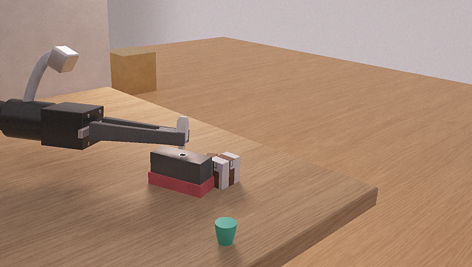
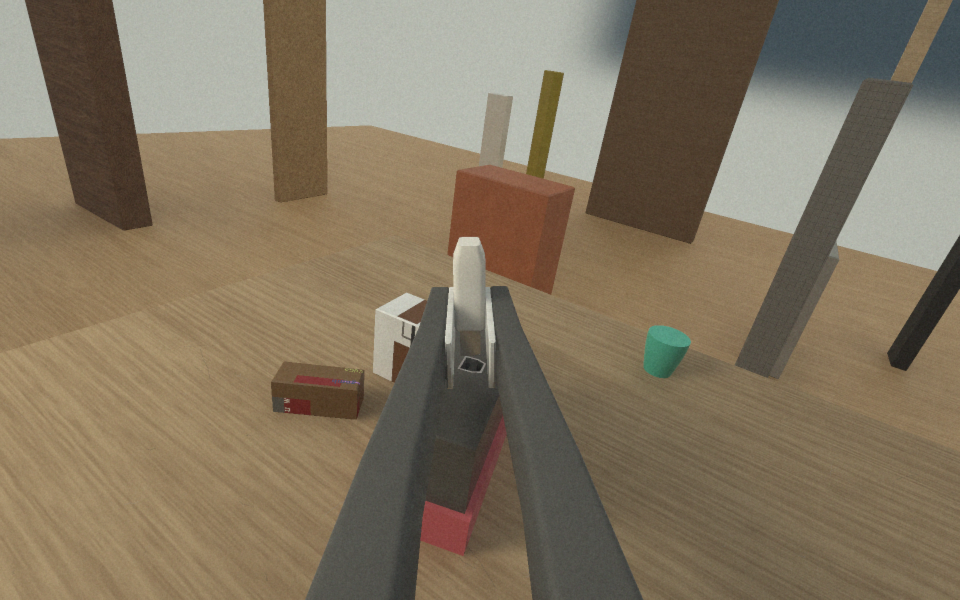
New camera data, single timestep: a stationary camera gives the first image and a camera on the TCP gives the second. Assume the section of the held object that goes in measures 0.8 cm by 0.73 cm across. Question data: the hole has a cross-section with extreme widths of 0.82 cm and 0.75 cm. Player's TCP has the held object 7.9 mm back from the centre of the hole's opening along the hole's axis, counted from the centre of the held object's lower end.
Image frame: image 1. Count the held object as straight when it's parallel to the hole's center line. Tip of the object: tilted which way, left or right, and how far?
3° to the left

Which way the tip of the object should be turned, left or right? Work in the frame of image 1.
It should be turned to the right.
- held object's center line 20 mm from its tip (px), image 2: (469, 302)

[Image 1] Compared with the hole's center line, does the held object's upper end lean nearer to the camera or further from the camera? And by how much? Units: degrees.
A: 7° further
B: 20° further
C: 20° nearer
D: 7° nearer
A

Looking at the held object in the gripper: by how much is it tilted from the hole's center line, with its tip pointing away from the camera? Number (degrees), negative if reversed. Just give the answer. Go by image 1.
-7

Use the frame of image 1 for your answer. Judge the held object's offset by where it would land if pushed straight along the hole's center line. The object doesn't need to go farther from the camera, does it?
No, it doesn't.

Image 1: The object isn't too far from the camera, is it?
Yes, it is.
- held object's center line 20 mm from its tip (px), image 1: (182, 133)
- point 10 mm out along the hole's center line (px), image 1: (182, 147)
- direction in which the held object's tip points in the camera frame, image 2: [0.00, 0.90, 0.44]

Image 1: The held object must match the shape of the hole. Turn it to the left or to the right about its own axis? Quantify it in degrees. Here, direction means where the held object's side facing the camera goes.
18° left

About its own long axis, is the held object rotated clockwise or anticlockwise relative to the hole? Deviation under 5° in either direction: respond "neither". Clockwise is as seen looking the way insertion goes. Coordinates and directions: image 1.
anticlockwise
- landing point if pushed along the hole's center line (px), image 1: (181, 154)
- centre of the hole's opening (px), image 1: (182, 155)
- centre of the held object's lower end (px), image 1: (181, 148)
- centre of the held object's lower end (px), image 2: (470, 350)
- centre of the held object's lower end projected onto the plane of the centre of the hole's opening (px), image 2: (467, 368)
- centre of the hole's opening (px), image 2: (472, 365)
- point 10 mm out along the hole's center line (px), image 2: (476, 343)

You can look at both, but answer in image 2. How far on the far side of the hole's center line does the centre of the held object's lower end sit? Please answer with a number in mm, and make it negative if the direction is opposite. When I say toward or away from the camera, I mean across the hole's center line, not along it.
-2.4

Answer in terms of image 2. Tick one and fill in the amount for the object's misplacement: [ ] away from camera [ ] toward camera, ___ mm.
Toward camera, 2.4 mm
